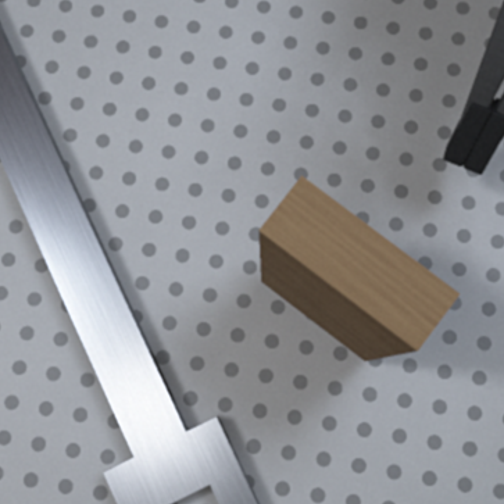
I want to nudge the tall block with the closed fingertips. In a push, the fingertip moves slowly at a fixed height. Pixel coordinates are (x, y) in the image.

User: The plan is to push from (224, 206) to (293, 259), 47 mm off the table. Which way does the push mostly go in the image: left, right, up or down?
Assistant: right

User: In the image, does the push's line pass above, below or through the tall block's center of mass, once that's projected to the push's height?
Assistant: Through it

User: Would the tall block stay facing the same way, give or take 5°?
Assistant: Yes
